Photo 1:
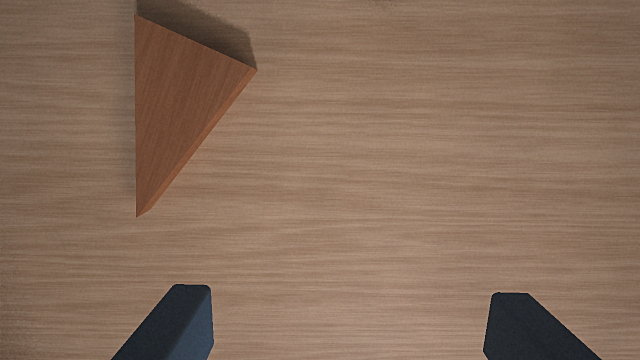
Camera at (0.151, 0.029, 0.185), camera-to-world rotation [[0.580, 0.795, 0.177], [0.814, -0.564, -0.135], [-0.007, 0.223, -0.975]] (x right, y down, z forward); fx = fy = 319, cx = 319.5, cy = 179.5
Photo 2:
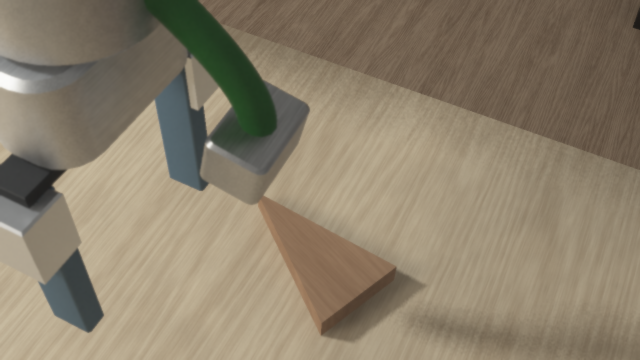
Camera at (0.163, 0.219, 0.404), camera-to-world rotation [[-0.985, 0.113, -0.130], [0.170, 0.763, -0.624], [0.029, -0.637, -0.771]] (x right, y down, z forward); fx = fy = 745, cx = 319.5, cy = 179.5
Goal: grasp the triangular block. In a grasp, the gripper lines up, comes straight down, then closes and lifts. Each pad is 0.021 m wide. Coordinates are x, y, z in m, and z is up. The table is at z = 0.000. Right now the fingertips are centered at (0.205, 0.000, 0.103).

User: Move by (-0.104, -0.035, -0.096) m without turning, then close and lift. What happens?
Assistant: It's held firmly, and lifts cleanly.
